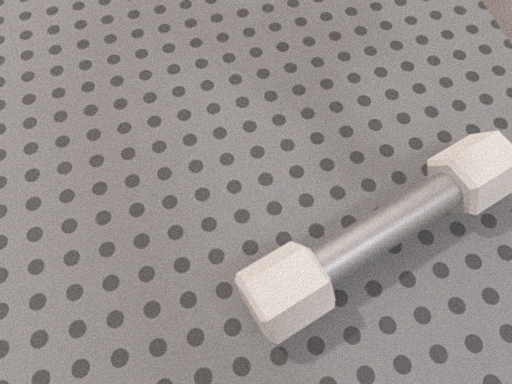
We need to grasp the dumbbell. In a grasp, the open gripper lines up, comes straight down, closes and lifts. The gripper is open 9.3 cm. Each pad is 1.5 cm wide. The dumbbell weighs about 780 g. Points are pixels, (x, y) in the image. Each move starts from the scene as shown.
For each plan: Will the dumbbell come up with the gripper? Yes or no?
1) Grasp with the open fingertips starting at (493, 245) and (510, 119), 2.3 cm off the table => No
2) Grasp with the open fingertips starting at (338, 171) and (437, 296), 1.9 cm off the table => Yes
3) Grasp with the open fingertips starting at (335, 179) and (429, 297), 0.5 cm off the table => Yes
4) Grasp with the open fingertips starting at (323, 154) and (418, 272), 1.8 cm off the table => Yes
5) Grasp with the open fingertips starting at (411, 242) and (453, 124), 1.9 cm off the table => No
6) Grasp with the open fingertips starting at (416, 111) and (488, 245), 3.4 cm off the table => No
